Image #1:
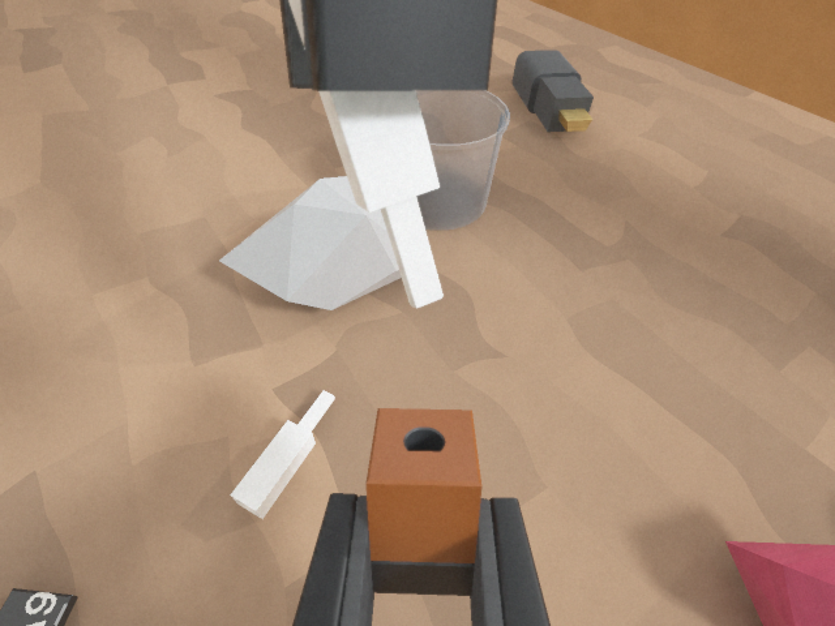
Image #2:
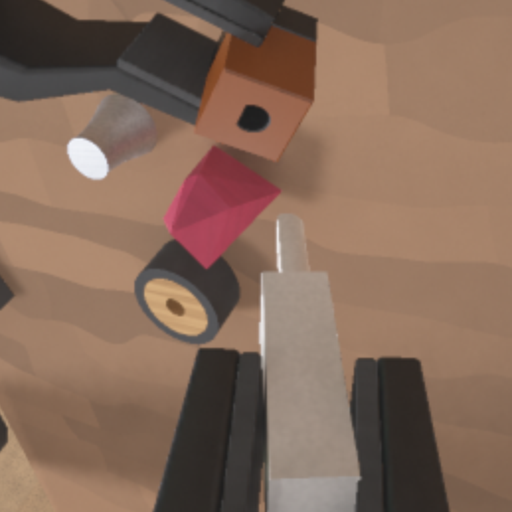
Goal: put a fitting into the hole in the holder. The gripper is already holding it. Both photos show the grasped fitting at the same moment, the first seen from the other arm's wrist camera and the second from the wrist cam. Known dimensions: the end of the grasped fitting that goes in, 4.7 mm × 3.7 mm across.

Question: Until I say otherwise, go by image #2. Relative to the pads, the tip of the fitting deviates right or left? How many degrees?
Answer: Left, 7°

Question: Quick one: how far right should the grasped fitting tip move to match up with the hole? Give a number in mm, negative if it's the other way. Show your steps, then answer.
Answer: Tip at (286, 226), hole at (252, 118)
Gap along the axis ≈ 18.7 mm
Pushed straight in, it lands at (293, 133)
Its miss has a component of 43.1 px right
Scale that way ≈ 6.32 px/mm
Offset = 43.1 / 6.32 = 6.8 mm
=> -6.8

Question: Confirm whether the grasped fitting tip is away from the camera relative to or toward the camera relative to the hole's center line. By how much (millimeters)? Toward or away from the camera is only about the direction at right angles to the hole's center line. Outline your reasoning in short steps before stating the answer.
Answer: Image #2: tip at (286, 226), hole at (252, 118)
Image #1: tip at (426, 300), hole at (424, 441)
Let g be the gap along the axis, d the offset away from image #2's camera, and s the offset to the right in image #2
s ≈ 6.8 mm
In image #2 it looks 14.0 mm out along the axis: 0.67 g + 0.74 d - 0.03 s = 14.0
In image #1 it looks 0.0 mm across the axis (right is positive): 0.95 d - 0.3 s = 0.0
Solving: g = 18.8 mm, d = 2.1 mm
=> Away, 2.1 mm

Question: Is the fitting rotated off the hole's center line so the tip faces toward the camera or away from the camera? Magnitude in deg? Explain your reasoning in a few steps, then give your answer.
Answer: If it were straight, the fitting would be seen about 51° from end-on
It's seen about 37° from end-on
Its back end leans 51 - 37 = 14° toward the camera, so its tip points away from the camera
=> Away, 14°

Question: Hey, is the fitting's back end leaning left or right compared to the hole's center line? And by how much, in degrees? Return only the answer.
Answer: Right, 5°

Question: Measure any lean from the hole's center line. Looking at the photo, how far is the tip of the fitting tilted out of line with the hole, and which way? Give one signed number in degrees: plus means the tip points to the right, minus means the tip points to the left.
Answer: -5°

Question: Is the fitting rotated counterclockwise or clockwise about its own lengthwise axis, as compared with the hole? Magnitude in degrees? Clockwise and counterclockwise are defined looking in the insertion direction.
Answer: Counterclockwise, 20°

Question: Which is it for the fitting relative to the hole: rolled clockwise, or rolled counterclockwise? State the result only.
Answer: Counterclockwise
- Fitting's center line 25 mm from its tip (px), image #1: (370, 108)
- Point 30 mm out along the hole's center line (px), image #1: (427, 237)
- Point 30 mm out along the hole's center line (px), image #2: (227, 282)
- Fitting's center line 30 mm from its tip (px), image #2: (303, 413)
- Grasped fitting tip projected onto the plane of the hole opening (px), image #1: (425, 408)

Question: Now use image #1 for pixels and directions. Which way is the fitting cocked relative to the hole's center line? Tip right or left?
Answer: Right

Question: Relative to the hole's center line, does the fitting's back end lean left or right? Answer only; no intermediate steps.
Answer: Left
